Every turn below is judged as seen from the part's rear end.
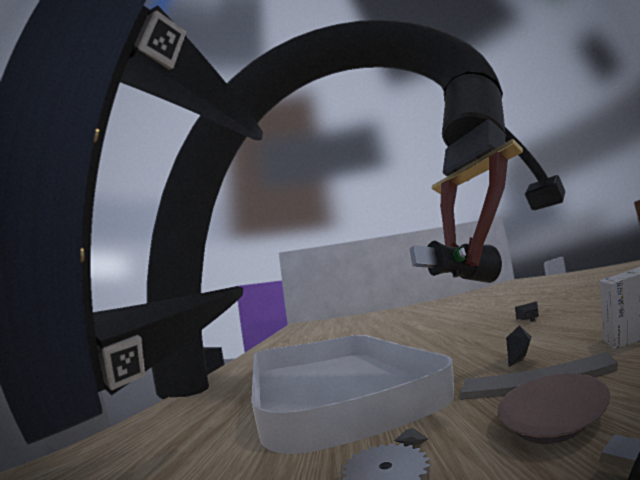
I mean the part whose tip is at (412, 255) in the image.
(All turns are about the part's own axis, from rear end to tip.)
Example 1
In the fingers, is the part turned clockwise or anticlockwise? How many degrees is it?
Clockwise, 18°

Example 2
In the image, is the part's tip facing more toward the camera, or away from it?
Toward
